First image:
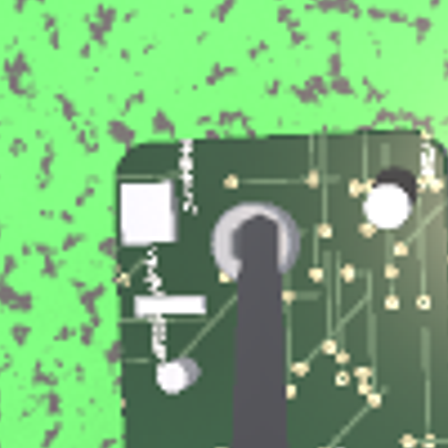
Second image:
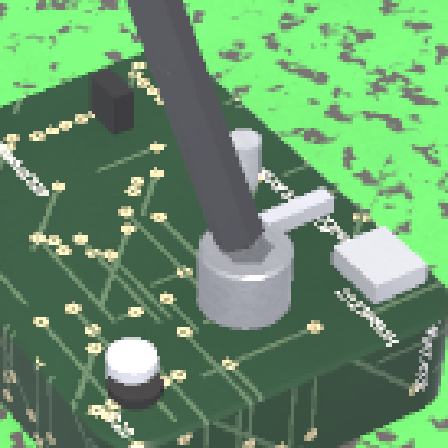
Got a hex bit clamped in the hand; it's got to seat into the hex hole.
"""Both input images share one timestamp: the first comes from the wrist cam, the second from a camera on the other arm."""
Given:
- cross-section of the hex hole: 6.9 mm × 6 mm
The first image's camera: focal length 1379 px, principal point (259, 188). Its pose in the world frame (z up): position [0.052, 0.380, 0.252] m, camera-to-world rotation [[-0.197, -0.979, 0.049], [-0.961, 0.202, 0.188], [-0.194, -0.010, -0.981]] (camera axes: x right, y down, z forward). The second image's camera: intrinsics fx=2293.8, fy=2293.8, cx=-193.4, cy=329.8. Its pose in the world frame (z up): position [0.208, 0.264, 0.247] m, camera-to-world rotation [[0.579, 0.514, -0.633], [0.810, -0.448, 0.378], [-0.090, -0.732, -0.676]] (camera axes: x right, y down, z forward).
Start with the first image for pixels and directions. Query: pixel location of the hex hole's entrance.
(250, 243)

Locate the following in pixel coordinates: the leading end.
(259, 232)

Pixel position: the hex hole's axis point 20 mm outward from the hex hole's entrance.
(219, 248)

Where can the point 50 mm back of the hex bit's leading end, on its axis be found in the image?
(259, 393)

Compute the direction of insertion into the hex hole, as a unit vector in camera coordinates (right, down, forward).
[0.19, 0.01, 0.98]

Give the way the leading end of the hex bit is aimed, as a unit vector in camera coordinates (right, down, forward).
[0.00, -0.32, 0.95]

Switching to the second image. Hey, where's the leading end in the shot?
(240, 240)

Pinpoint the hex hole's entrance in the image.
(246, 247)

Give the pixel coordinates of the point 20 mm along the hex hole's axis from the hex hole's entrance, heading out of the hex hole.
(252, 119)

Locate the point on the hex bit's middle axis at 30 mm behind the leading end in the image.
(164, 27)

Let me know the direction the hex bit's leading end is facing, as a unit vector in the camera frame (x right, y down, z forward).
[0.38, 0.81, 0.44]

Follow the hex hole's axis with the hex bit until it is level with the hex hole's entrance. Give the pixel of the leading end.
(239, 260)

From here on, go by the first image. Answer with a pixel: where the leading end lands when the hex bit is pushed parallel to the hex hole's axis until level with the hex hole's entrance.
(264, 231)

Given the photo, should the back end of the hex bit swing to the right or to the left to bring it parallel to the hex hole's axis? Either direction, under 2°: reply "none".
left

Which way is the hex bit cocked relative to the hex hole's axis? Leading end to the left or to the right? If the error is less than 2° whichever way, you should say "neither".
left

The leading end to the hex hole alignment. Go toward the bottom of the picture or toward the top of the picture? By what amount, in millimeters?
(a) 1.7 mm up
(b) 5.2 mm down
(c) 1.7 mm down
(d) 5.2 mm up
c

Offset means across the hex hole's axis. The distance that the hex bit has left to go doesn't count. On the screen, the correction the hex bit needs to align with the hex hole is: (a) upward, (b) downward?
(b) downward

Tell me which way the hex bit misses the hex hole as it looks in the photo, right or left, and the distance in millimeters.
Right, 2.0 millimeters

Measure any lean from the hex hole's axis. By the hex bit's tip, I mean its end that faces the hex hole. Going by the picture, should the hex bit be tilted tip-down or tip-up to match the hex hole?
tip-down

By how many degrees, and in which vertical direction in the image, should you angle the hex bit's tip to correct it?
19° down

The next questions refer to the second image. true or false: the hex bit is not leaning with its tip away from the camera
true

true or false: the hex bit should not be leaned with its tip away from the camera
false
